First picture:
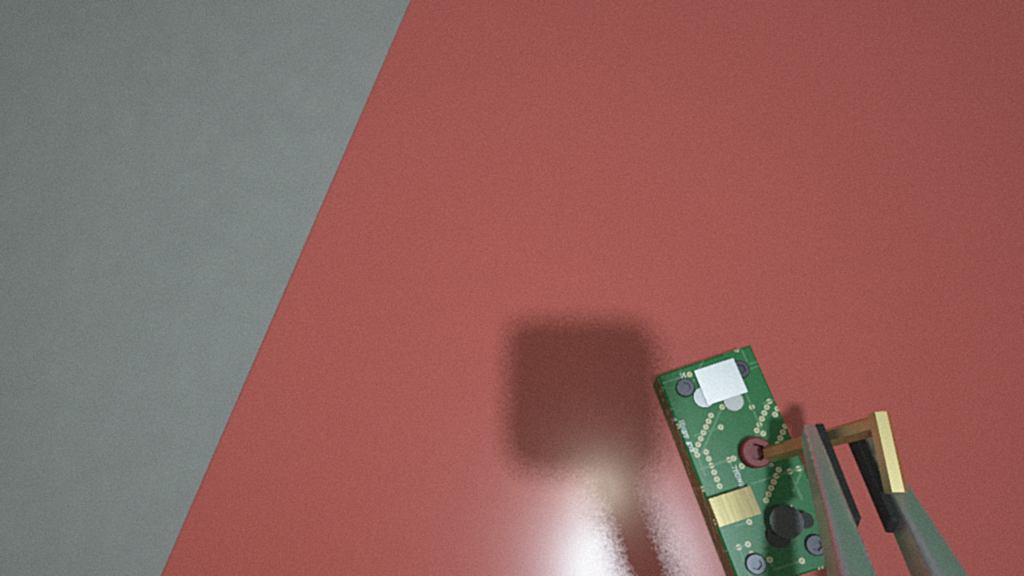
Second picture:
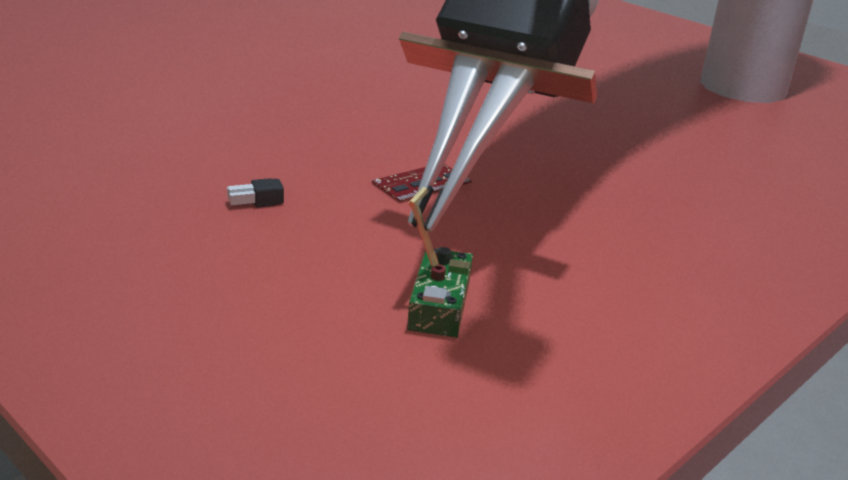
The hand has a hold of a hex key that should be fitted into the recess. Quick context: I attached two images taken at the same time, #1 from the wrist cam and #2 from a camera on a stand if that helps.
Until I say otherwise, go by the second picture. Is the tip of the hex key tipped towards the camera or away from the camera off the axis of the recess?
Towards
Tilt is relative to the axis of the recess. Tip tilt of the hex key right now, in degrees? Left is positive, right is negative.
-22°
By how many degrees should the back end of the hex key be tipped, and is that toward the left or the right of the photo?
22°, toward the right.
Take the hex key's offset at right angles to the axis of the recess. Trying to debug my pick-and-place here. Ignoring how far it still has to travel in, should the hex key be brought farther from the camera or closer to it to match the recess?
Closer
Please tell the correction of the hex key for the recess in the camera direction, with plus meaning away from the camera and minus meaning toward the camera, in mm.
-1.5 mm
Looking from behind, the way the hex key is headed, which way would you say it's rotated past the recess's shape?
Clockwise.
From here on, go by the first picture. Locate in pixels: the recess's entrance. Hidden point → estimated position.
x=757, y=452
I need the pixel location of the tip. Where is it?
x=769, y=454
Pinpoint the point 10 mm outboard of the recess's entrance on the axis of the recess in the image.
x=767, y=449
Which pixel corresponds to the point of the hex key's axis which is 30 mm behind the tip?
x=856, y=430
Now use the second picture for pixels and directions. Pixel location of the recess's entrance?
x=438, y=267
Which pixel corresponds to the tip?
x=435, y=264
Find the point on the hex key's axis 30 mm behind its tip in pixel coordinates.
x=417, y=214
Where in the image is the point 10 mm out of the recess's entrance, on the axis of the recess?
x=440, y=251
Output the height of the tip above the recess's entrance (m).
0.0008 m
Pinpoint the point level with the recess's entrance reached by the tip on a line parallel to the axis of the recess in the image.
x=434, y=266
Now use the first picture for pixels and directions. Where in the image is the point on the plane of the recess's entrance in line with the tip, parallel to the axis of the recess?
x=768, y=454
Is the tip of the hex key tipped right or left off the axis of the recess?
Left
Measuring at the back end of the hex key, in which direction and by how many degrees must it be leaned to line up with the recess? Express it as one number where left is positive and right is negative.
+21°
